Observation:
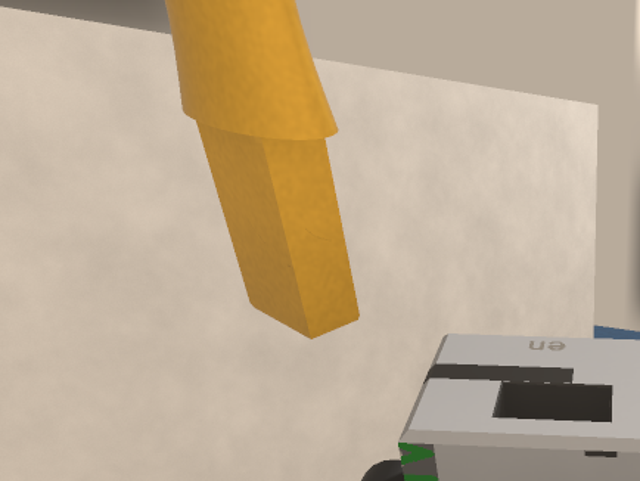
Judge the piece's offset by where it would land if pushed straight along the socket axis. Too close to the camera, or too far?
Too far.
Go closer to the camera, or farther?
Closer.
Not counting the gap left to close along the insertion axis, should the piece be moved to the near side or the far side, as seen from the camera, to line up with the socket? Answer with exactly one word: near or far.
near
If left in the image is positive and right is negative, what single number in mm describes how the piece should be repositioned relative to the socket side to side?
-29 mm
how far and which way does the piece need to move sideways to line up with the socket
29 mm right
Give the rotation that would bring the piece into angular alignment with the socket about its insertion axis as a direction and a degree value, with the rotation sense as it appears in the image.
anticlockwise 37 deg
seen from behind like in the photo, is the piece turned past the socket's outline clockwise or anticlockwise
clockwise
